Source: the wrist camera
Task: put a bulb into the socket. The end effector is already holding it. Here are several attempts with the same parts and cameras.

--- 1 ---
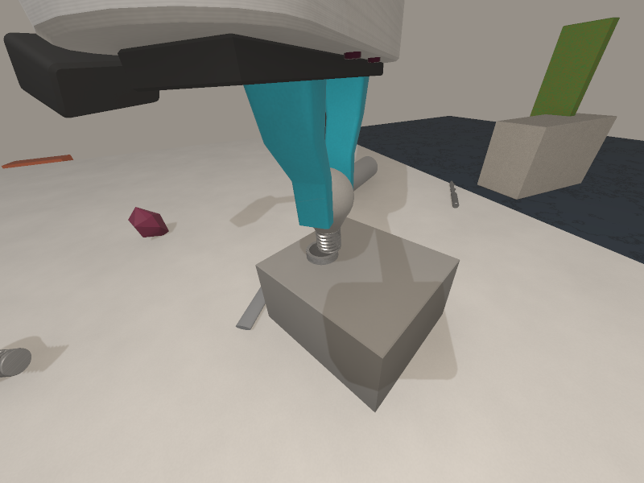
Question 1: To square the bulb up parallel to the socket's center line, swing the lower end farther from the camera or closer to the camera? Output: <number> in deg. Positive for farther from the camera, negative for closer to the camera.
-5.0

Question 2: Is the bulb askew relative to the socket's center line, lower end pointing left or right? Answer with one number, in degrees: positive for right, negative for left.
+1.9
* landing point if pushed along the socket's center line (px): [329, 249]

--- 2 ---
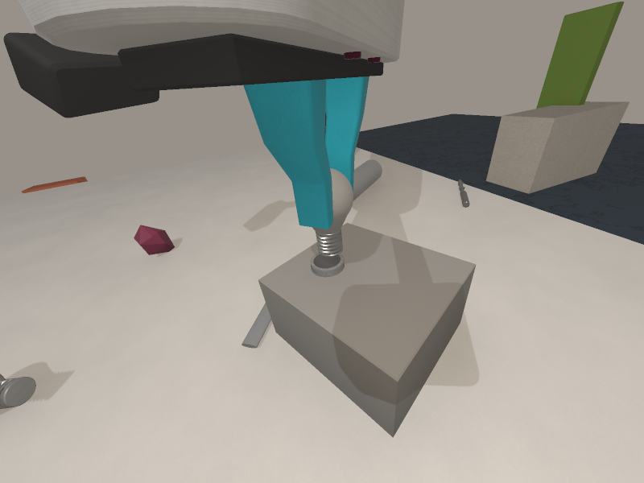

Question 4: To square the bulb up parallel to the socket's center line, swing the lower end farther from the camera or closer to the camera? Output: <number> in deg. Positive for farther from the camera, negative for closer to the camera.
0.0

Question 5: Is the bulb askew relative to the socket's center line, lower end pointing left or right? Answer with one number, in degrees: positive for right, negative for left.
0.0
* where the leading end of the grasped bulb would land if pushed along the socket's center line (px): [331, 254]

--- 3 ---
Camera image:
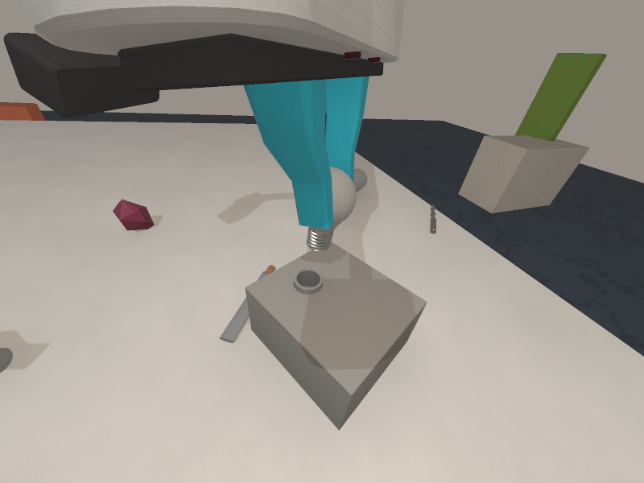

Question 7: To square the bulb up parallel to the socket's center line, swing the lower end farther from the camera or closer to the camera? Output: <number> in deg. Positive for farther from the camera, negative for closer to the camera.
-4.9

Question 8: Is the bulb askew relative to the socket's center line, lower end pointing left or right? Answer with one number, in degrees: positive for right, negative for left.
-3.8
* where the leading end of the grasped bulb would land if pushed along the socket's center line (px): [315, 277]

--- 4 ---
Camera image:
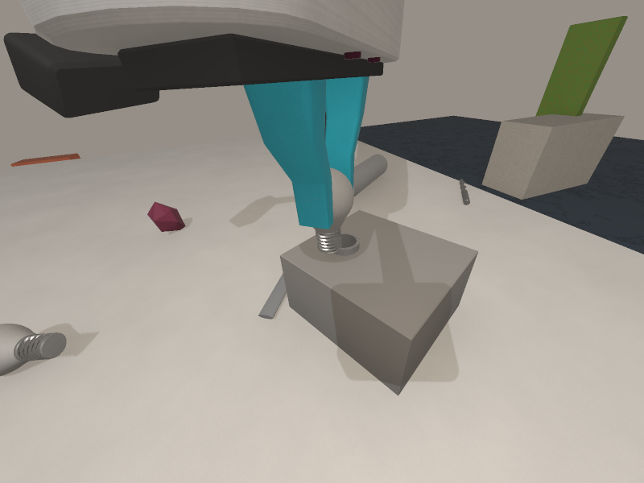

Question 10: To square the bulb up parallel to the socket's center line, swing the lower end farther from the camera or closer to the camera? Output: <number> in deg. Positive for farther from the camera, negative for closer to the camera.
-4.6

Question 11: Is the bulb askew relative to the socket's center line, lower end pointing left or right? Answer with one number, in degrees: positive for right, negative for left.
+2.1
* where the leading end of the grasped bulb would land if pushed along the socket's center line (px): [329, 249]

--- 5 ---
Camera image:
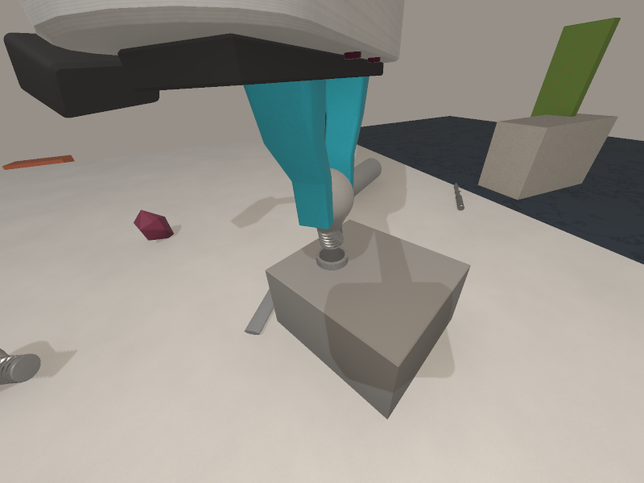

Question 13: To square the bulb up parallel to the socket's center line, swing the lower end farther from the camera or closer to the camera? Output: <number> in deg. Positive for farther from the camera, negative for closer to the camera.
-12.4

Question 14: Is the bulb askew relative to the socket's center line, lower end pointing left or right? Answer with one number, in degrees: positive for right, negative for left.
+4.4
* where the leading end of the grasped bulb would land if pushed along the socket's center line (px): [331, 249]

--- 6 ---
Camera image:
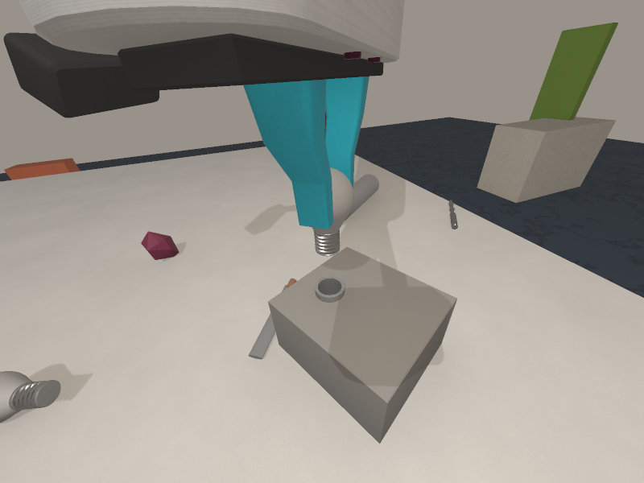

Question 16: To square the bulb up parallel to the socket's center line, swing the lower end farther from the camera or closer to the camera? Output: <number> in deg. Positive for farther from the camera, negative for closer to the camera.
0.0

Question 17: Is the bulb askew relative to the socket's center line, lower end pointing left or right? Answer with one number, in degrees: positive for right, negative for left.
0.0
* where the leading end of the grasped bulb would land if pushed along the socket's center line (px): [329, 286]

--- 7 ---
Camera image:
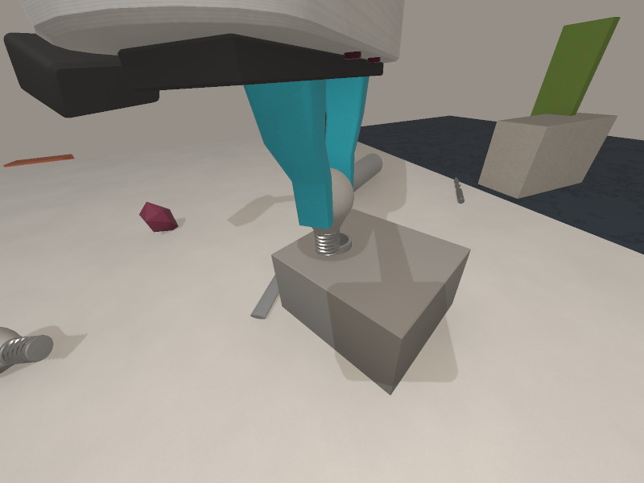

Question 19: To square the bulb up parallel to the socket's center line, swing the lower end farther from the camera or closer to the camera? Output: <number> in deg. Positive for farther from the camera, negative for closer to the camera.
0.0

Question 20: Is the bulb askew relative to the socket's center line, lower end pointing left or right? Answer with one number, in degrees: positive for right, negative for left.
0.0
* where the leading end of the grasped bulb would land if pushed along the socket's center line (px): [327, 249]

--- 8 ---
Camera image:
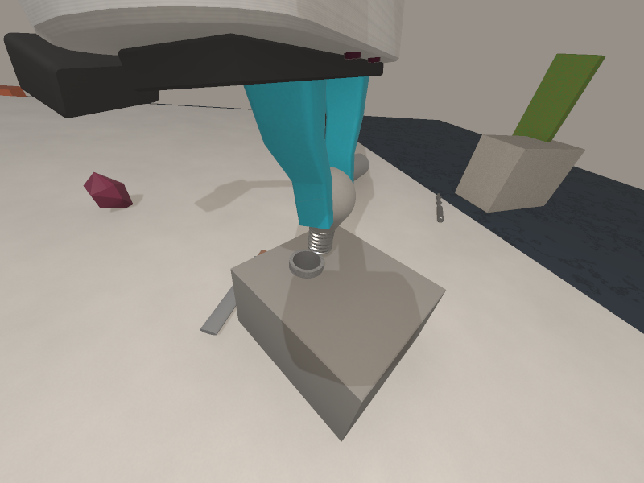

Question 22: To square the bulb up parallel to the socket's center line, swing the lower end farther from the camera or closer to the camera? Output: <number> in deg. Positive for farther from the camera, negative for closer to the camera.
+0.3

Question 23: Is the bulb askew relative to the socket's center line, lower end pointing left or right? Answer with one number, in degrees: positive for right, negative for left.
-0.3
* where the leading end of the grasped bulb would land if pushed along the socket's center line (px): [319, 249]
